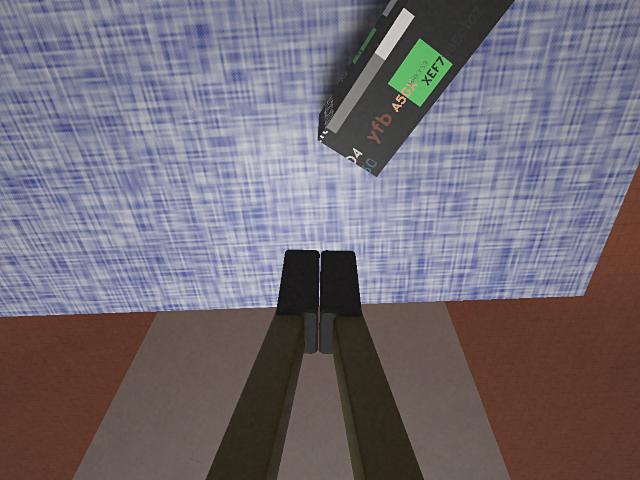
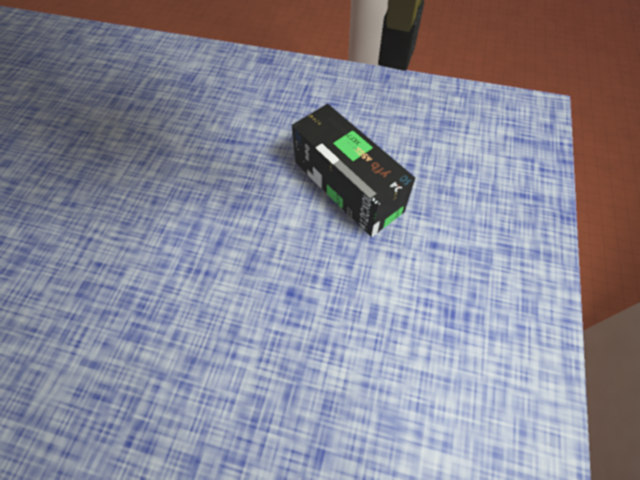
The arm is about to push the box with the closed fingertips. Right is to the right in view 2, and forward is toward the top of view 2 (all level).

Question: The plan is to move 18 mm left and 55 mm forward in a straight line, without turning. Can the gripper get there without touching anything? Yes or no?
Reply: Yes
